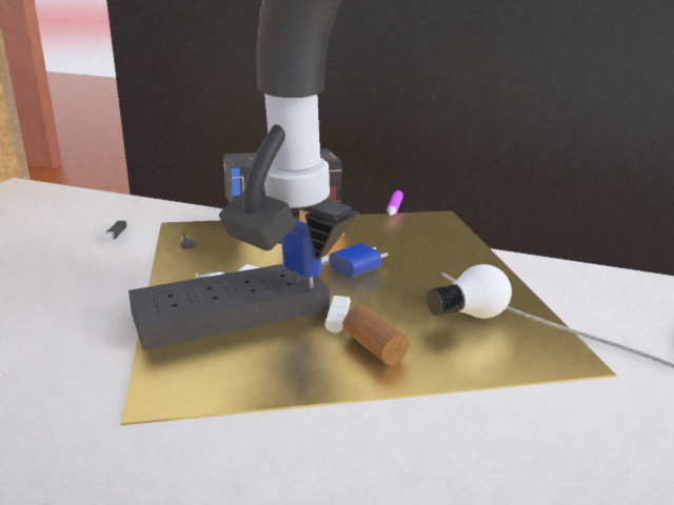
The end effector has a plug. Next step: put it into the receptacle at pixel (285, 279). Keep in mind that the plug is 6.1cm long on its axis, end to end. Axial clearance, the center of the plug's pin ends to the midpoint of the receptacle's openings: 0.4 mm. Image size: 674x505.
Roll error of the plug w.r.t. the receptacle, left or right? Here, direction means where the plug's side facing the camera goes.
right

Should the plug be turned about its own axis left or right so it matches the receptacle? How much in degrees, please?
24.5° left

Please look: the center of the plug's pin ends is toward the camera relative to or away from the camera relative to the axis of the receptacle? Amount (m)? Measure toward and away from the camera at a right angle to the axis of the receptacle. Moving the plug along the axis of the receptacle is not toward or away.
0.010 m toward

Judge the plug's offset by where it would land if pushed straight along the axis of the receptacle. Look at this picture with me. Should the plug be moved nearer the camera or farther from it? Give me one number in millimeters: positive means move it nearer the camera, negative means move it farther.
-10 mm

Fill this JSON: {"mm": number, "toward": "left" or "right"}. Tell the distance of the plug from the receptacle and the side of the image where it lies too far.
{"mm": 17, "toward": "right"}

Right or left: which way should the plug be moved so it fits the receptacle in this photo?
left

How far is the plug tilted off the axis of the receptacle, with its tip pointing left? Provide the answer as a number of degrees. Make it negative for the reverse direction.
-3.7

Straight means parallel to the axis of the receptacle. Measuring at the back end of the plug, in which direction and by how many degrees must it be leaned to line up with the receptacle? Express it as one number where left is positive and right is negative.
-3.7°
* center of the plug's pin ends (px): x=303, y=284
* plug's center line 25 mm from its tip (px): x=302, y=261
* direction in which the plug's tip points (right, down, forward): [0.03, 0.87, 0.49]
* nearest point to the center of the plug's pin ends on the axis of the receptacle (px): x=285, y=279
